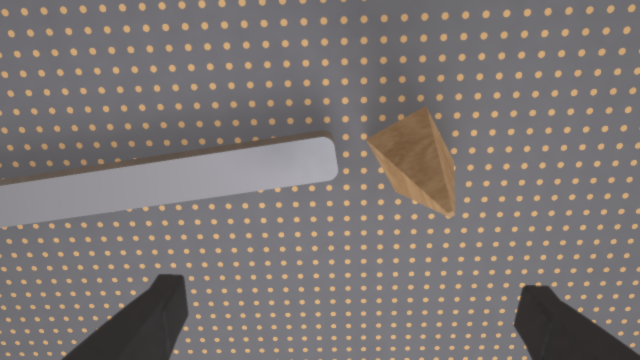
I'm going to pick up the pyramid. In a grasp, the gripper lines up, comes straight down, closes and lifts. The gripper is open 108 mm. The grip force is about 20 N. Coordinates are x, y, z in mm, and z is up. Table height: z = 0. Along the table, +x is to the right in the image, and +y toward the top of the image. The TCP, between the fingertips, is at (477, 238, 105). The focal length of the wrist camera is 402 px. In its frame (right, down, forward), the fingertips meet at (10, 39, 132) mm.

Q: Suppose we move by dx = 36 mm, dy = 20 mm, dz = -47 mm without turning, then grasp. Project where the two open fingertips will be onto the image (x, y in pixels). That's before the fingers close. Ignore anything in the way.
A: (303, 185) and (563, 192)

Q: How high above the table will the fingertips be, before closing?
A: 59 mm

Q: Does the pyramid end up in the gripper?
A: Yes.

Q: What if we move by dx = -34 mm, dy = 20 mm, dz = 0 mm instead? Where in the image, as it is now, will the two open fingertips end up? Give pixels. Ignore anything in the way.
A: (72, 242) and (418, 252)

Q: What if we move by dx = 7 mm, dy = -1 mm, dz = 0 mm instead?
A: (208, 299) and (538, 309)
